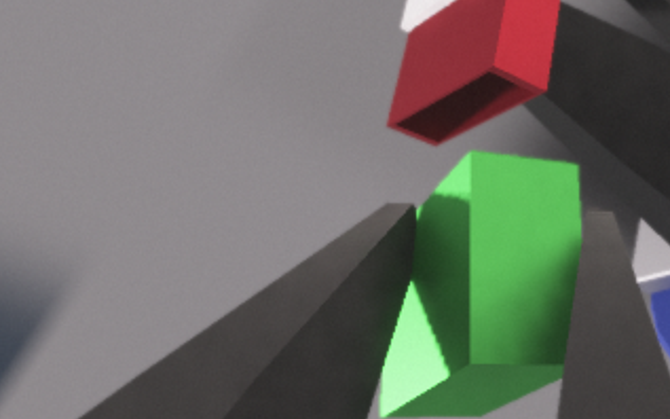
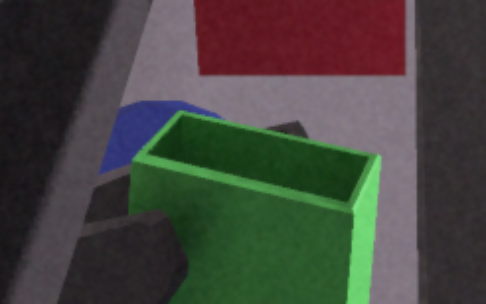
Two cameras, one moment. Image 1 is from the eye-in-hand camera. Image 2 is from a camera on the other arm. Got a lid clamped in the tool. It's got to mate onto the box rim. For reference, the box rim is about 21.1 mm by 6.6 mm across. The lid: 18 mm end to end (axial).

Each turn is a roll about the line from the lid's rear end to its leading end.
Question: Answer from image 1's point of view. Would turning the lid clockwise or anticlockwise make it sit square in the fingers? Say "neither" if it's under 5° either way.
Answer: Anticlockwise
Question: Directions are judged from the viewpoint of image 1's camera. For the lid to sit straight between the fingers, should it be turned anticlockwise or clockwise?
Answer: Anticlockwise
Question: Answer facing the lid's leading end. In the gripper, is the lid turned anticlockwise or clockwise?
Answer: Anticlockwise
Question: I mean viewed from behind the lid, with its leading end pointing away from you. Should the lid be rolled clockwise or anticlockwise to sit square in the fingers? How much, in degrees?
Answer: 27° anticlockwise
